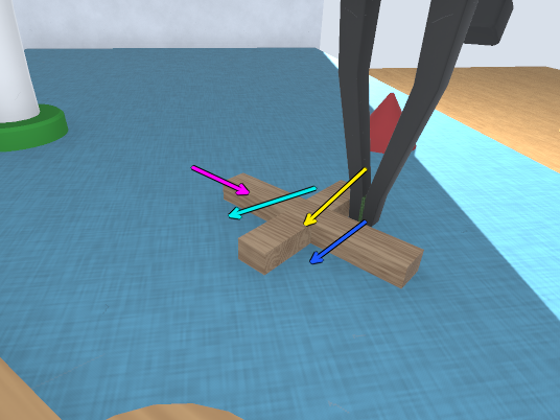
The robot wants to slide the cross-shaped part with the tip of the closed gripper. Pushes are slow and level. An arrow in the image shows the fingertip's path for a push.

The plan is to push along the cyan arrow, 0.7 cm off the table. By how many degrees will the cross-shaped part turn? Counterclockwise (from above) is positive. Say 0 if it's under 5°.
34
